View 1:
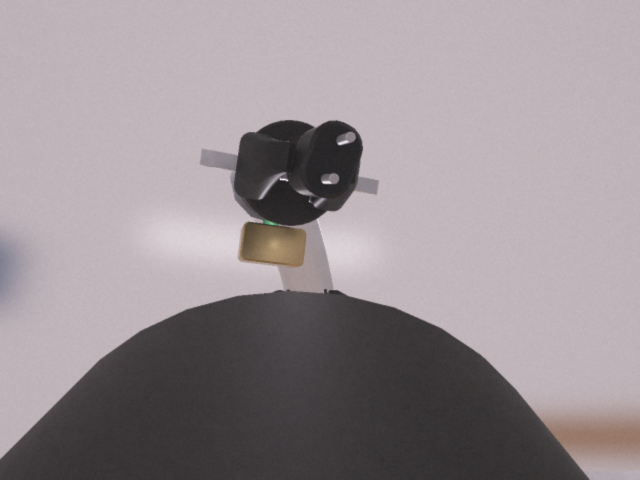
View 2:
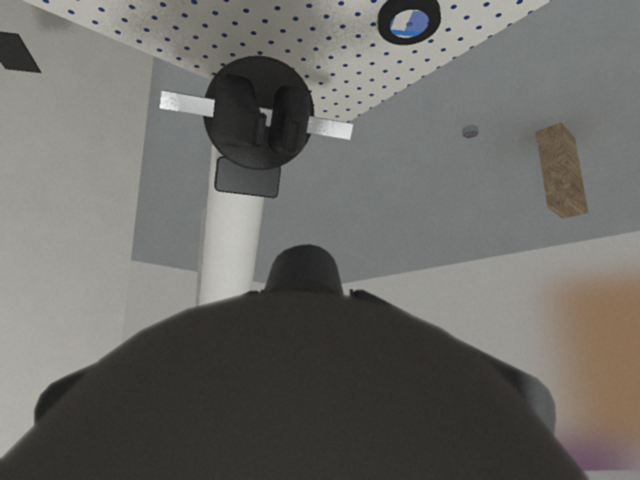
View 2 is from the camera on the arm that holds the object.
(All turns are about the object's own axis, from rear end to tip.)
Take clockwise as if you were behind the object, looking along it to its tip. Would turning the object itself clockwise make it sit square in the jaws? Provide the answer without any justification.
Yes

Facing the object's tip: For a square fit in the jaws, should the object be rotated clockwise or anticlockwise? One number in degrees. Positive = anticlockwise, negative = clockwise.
13

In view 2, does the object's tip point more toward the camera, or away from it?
Away

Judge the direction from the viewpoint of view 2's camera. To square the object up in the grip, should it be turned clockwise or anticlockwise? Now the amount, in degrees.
13° clockwise

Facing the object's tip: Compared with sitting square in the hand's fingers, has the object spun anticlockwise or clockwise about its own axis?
Clockwise
